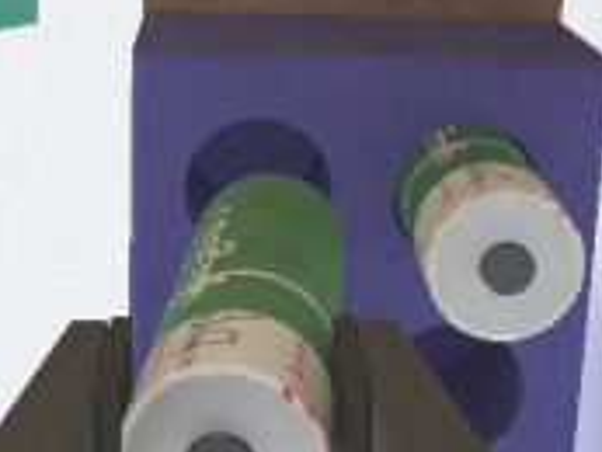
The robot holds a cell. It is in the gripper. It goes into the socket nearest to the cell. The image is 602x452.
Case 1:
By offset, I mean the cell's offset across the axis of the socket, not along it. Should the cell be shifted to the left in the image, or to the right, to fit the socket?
It should be shifted to the left.
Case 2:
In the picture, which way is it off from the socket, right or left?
right
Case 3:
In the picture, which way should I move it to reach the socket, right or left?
left
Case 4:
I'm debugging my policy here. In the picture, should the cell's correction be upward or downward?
Upward
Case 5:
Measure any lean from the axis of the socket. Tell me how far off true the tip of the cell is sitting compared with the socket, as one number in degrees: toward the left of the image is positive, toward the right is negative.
-5°
